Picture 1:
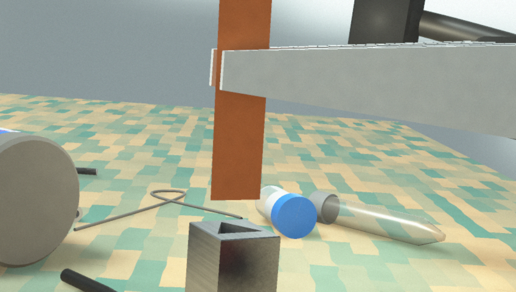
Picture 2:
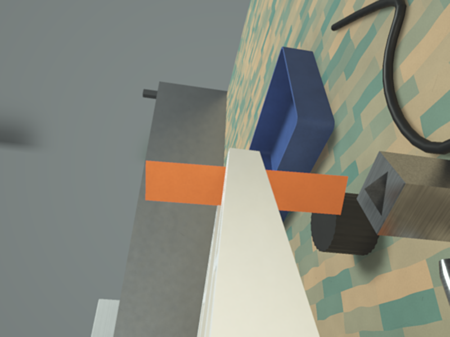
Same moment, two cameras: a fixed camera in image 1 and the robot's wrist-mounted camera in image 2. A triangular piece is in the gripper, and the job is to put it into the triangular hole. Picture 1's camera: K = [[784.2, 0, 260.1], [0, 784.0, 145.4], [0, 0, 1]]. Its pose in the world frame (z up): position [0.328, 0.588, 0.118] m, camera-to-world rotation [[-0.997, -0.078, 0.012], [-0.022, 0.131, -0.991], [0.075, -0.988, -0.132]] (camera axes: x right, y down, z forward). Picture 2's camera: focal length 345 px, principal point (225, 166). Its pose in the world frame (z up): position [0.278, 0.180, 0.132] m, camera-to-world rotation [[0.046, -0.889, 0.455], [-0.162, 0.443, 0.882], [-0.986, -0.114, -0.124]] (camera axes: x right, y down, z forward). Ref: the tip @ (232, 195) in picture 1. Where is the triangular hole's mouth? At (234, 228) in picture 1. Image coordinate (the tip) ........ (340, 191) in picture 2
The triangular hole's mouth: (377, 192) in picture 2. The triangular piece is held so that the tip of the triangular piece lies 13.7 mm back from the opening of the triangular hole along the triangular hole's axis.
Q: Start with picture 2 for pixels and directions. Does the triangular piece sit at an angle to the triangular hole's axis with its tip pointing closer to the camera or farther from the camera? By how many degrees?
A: Closer, 6.2°
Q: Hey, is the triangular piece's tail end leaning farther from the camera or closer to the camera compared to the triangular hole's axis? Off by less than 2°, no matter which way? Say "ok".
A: Farther
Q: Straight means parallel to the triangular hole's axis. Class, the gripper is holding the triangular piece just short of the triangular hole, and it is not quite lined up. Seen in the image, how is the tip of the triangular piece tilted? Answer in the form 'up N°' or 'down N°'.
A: up 2.0°
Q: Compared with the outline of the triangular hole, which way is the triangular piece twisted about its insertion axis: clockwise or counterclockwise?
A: It's twisted clockwise.
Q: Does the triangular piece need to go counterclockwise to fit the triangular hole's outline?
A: Yes
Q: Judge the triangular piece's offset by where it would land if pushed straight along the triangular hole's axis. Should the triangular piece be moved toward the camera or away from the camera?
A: toward the camera
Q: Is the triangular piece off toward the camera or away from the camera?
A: away from the camera
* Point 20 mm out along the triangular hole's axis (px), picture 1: (238, 175)
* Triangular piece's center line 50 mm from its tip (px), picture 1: (239, 57)
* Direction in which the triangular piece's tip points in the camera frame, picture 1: [-0.06, 0.97, 0.24]
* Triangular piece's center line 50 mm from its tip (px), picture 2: (227, 182)
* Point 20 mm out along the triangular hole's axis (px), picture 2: (333, 187)
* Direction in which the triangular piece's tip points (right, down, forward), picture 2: [1.00, 0.08, 0.02]
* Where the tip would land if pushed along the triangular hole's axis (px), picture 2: (369, 194)
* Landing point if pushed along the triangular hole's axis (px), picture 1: (229, 232)
